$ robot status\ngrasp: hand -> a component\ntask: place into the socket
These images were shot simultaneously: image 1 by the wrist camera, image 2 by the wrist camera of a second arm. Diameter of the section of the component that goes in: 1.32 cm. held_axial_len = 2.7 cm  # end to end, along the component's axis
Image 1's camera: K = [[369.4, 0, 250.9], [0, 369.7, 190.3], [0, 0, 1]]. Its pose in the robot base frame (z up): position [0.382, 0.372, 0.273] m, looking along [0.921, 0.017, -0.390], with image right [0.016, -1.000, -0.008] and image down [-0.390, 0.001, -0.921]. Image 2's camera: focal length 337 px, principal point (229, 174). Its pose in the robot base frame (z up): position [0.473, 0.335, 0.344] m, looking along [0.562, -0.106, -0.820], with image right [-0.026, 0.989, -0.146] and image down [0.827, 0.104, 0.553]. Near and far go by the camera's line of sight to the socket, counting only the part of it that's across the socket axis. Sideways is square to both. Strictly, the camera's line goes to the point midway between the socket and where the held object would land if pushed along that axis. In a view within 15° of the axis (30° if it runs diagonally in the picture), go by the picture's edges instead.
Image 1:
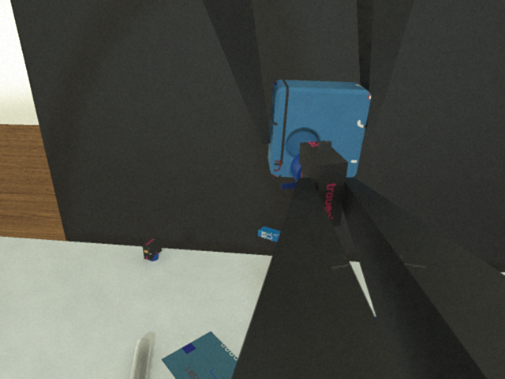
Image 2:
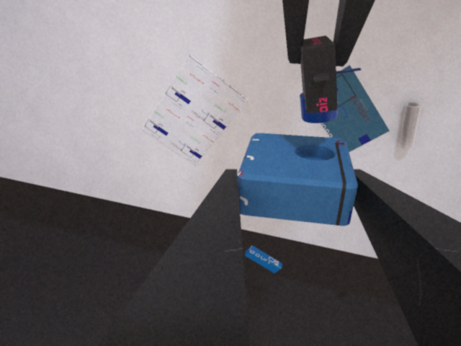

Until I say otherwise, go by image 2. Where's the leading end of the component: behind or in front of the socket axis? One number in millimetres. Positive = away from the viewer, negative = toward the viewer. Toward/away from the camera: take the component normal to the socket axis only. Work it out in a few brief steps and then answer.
Image 2: tip at (319, 117), socket at (314, 151)
Image 1: tip at (305, 165), socket at (303, 144)
Let g be the gap along the axis, d the offset away from image 2's camera, and s the offset to the right in image 2
s ≈ 0.2 mm
In image 2 it looks 12.7 mm out along the axis: 0.91 g + 0.41 d = 12.7
In image 1 it looks 8.0 mm out along the axis: 0.39 g + 0.78 d - 0.49 s = 8.0
Solving: g = 12.0 mm, d = 4.4 mm
Answer: 4.4
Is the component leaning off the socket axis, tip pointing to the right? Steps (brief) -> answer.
Tip at (319, 117)
20 mm back along its center line: (316, 62)
If it were straight, that would be at (326, 61)
The difference has a component of 10.2 px to the left
At about 2.97 px/mm, that's 10.2 / 2.97 = 3.4 mm
Its rear end leans asin(3.4 / 20) = 10° that way, so its tip points to the right
Answer: yes
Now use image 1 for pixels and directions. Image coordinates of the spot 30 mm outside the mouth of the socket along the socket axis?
(316, 175)
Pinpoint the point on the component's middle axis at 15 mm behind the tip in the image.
(318, 181)
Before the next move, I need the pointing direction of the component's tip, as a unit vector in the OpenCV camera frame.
[-0.20, -0.47, 0.86]
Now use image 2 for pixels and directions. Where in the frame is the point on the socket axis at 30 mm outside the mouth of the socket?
(324, 70)
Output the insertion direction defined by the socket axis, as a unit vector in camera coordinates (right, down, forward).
[0.01, 0.88, 0.48]
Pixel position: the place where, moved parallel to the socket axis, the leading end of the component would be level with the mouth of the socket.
(315, 146)
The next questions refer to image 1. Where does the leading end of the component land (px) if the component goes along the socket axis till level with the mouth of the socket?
(300, 154)
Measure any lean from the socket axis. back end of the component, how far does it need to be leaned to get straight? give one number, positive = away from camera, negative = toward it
-5°
